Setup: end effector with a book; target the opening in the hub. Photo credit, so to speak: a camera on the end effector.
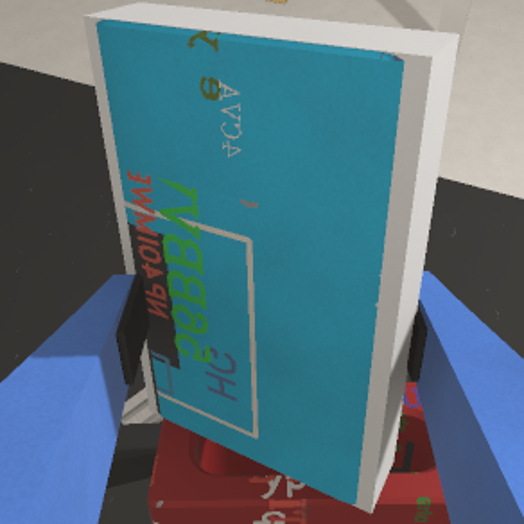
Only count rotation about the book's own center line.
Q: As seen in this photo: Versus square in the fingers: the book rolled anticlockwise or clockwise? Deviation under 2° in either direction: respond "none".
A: clockwise
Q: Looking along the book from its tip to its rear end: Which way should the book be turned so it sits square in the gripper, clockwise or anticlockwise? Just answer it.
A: clockwise
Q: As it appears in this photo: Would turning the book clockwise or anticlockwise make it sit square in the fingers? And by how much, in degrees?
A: 29° anticlockwise
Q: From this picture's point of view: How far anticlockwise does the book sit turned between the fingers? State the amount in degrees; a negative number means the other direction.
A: -29
